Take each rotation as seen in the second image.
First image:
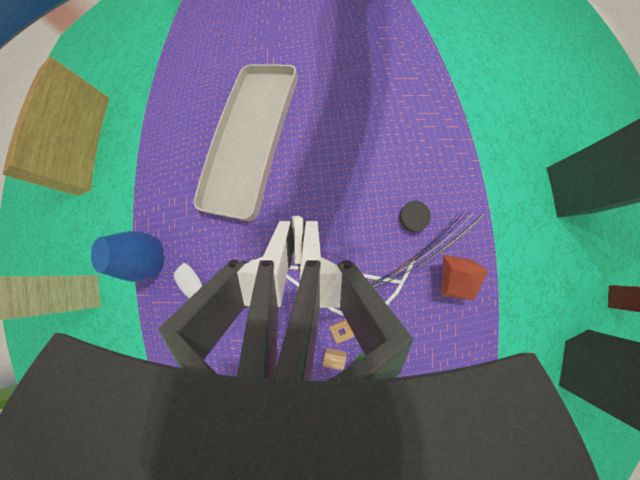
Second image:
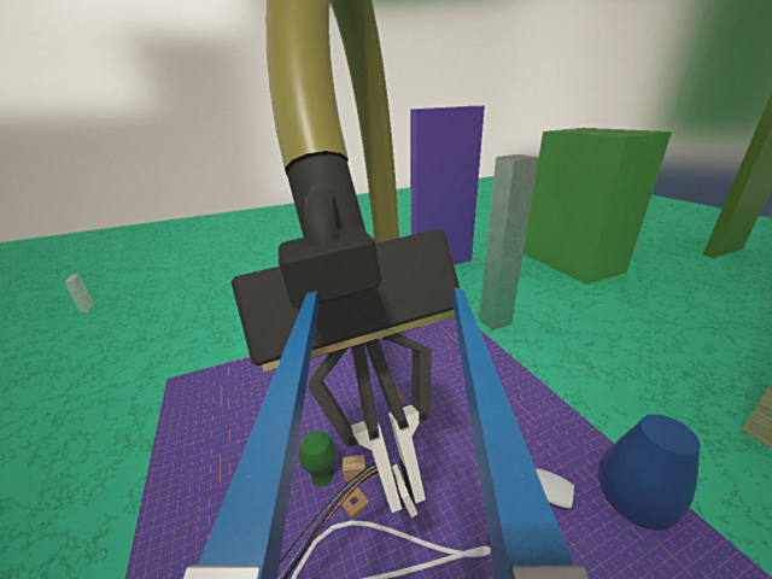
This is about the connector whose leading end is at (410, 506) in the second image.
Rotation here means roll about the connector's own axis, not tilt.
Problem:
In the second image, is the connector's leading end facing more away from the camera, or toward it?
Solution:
Toward
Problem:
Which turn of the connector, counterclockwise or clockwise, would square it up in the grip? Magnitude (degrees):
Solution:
Clockwise, 10°
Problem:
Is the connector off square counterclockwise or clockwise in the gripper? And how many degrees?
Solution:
Counterclockwise, 10°
